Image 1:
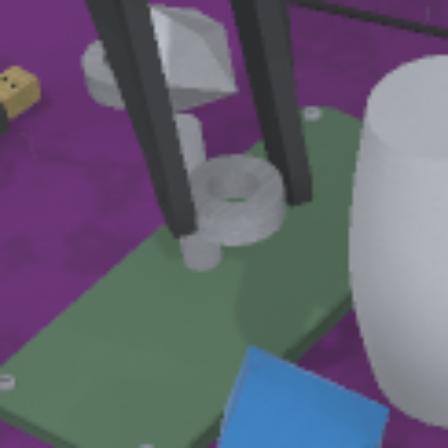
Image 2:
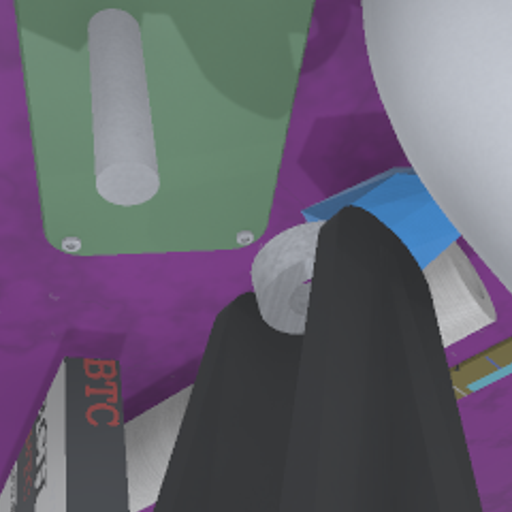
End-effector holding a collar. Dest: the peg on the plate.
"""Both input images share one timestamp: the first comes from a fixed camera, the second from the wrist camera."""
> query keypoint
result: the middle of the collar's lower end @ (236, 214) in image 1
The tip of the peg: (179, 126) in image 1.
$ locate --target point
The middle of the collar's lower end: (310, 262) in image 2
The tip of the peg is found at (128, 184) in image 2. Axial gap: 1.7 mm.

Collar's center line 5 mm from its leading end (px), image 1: (234, 195)
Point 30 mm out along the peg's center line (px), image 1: (160, 12)
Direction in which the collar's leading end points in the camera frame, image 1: [-0.03, 0.68, 0.73]
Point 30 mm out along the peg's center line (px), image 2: (144, 365)
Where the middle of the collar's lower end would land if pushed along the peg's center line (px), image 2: (308, 255)
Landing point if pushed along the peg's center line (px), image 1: (237, 220)
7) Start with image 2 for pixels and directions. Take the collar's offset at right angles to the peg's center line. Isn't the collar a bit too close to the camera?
No
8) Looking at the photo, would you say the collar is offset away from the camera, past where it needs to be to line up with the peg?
Yes
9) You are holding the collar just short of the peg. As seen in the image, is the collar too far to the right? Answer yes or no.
Yes
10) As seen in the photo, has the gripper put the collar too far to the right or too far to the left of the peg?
It has put it too far to the right.
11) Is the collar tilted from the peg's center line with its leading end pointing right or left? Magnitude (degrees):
Left, 2°
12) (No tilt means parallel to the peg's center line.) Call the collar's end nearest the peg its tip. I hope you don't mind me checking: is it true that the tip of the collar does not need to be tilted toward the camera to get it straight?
No
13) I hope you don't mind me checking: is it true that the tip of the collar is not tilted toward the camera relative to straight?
Yes
